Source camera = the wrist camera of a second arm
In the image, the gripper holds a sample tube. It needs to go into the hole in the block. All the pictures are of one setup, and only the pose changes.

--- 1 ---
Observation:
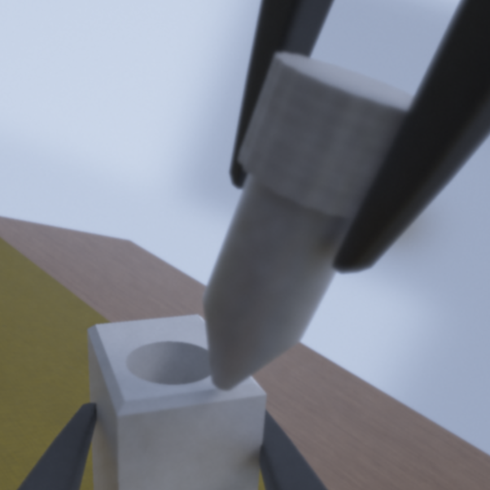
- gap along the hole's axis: 2.4 mm

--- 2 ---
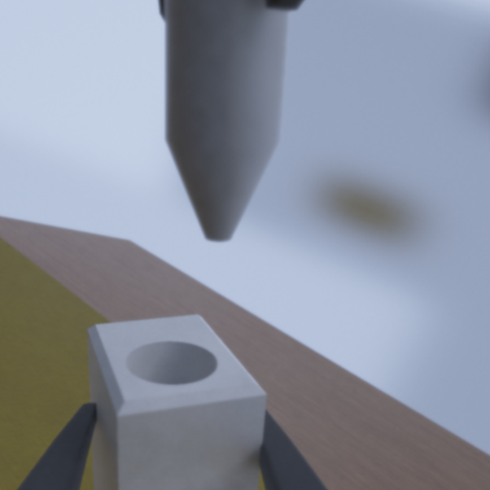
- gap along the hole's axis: 29.3 mm

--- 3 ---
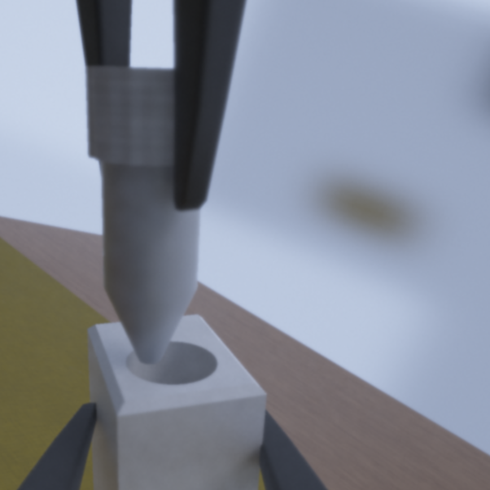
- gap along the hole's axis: 1.1 mm

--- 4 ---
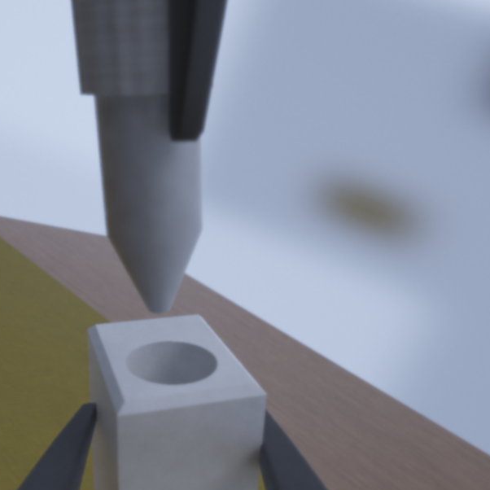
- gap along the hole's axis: 12.0 mm

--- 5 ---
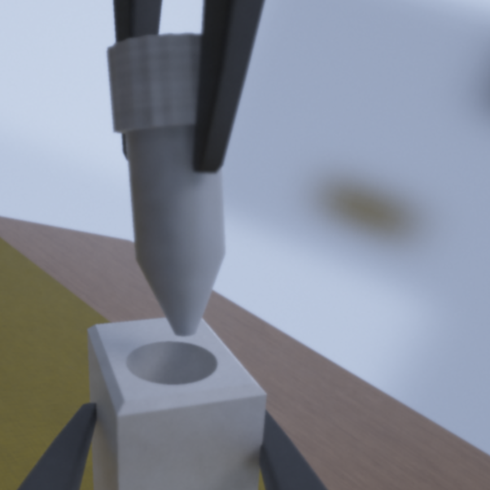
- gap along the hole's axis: 5.6 mm
